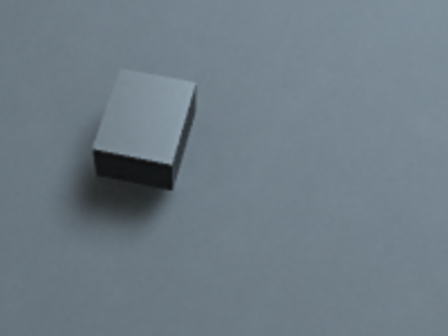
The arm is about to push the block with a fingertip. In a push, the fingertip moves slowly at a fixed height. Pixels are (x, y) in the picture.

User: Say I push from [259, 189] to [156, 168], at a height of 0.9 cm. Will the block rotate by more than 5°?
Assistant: Yes
